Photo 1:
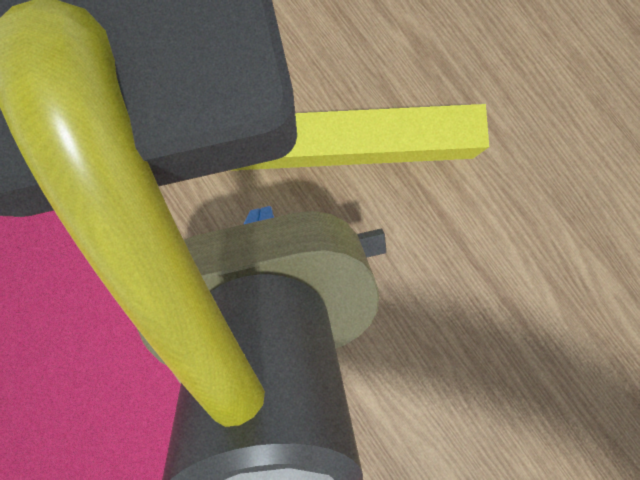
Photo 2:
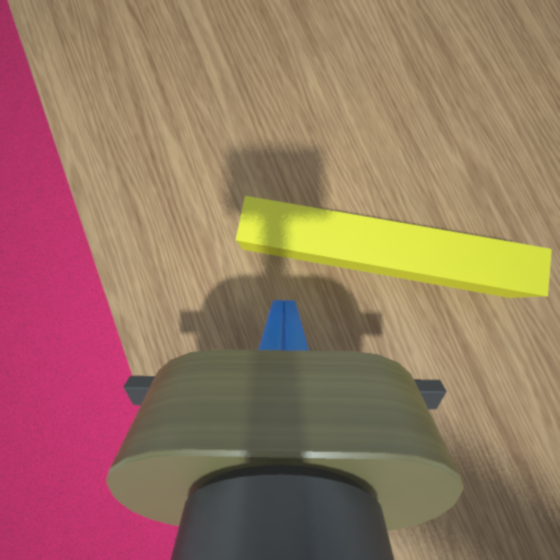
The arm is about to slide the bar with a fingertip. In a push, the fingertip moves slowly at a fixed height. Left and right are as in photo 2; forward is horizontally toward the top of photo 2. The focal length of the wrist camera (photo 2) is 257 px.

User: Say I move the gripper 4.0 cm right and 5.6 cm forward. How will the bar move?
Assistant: It slides, and turns clockwise by about 20° (seen from above).
